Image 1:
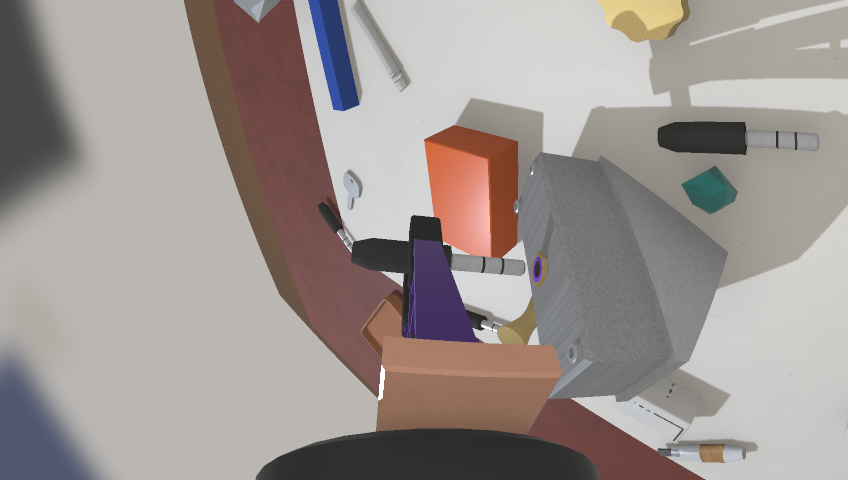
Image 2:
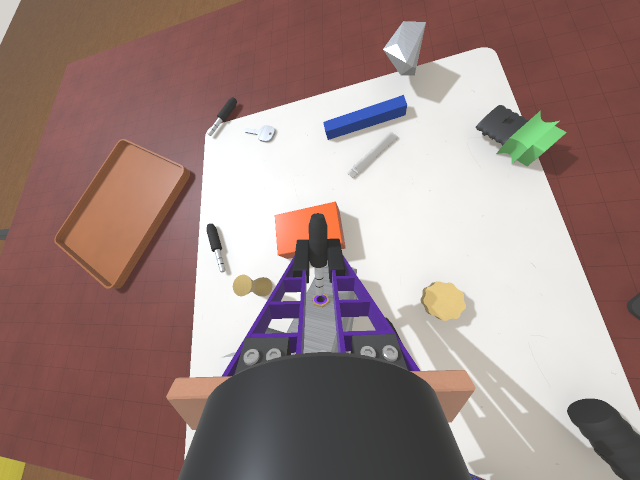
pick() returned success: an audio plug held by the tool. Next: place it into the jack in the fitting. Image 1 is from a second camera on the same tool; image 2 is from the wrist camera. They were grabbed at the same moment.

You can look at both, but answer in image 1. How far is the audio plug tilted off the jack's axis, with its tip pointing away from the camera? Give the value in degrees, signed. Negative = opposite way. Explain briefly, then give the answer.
If it were straight, the audio plug would be seen about 71° from end-on
It's seen about 71° from end-on
Its tail end leans 71 - 71 = 0°
So: 0
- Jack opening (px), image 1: [537, 269]
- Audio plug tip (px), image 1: [523, 268]
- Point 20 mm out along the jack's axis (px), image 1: [488, 265]
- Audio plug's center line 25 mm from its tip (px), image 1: [461, 262]
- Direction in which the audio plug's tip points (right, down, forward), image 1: [0.99, 0.10, 0.08]
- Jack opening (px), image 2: [320, 299]
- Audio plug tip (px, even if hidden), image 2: [319, 293]
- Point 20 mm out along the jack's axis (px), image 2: [319, 280]
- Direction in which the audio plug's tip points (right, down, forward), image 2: [0.02, 0.85, 0.52]
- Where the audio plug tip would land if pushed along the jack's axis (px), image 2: [319, 298]
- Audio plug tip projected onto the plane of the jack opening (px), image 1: [536, 269]
